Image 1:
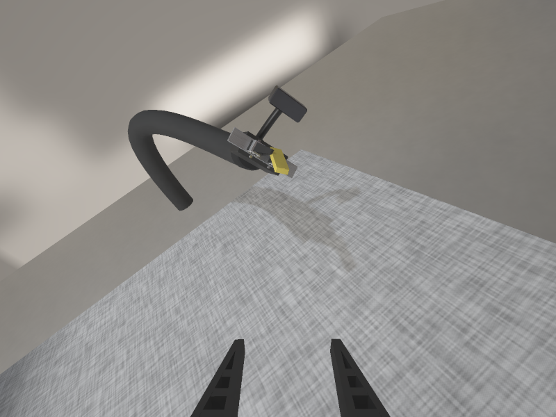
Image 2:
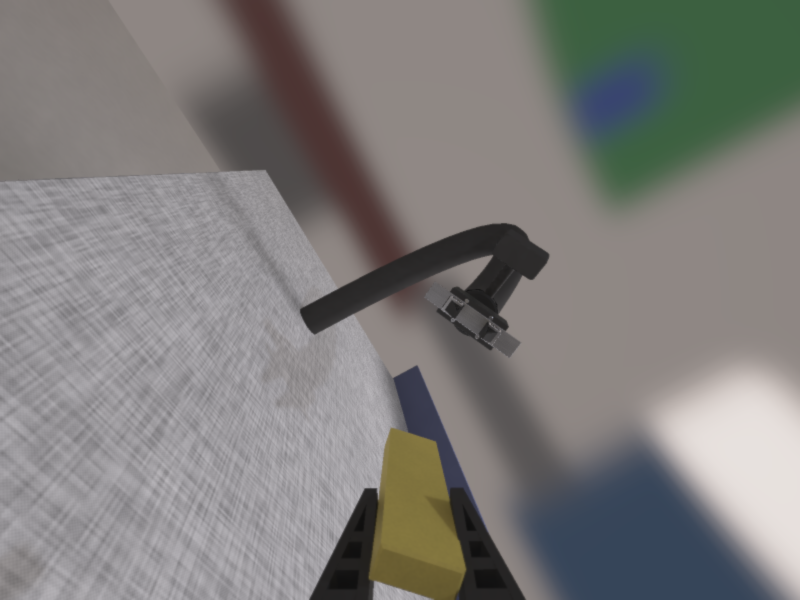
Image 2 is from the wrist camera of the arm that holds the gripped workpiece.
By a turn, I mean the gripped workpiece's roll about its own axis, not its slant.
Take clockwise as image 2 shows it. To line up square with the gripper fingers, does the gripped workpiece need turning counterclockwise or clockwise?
counterclockwise

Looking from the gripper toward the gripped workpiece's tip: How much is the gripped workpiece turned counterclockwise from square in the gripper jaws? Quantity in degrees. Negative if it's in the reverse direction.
-18

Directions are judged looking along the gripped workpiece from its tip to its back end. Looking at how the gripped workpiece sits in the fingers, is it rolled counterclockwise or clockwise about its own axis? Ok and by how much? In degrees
counterclockwise, 18°

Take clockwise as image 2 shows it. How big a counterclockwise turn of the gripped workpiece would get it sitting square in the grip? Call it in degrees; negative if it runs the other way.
18
